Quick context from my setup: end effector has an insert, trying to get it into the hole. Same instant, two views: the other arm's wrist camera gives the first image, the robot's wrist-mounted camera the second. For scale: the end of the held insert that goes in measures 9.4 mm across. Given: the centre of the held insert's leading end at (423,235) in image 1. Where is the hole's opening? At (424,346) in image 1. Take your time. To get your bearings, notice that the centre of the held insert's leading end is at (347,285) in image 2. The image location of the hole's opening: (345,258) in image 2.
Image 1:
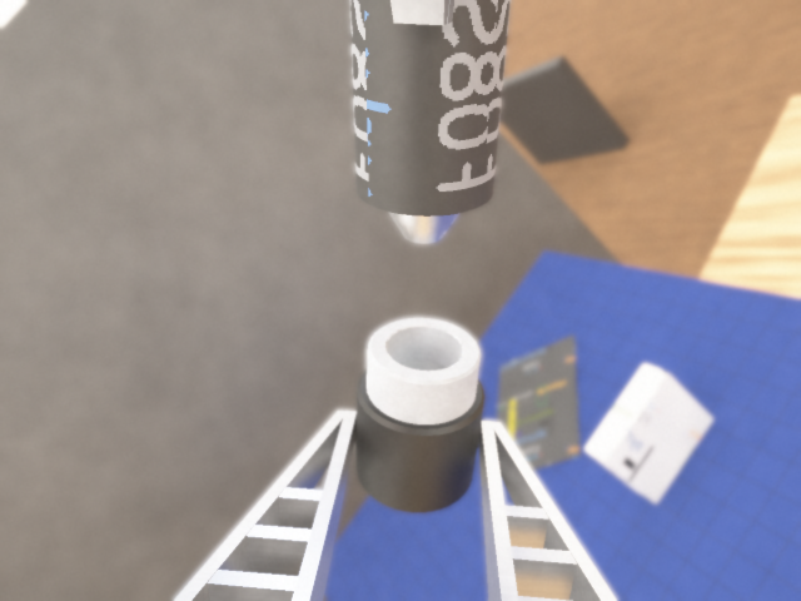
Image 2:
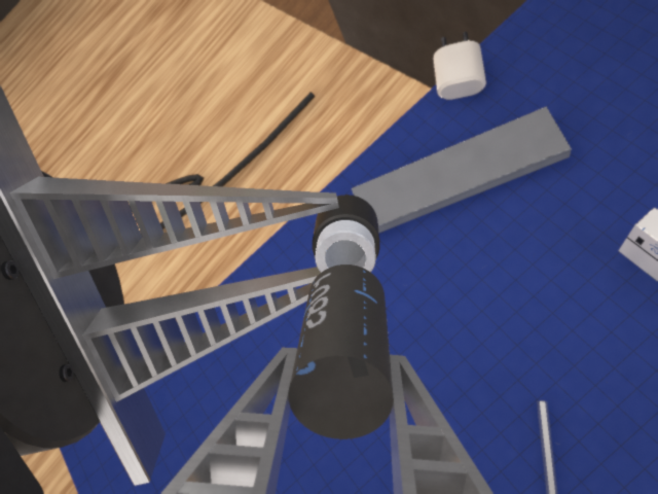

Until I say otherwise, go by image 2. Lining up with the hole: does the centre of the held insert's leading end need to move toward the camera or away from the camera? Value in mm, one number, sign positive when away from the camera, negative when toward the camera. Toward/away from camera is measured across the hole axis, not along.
1.6

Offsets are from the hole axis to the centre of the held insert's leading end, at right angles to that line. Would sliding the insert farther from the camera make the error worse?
No

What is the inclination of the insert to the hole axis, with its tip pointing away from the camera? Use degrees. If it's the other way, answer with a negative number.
2

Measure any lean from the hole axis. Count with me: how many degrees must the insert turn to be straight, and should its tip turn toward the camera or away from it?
2 degrees, toward the camera.
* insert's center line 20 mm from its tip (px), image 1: (427,71)
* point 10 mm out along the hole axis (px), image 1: (429,285)
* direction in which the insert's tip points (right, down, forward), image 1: [-0.01, 0.86, 0.52]
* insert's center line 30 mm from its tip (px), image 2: (342,364)
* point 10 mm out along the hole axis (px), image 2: (344,277)
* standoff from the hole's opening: 16.6 mm
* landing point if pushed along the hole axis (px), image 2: (348,253)
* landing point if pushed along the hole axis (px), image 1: (415,341)

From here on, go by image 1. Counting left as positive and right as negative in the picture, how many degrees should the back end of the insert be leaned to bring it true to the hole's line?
-2°

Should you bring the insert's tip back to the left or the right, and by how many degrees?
The left, 2°
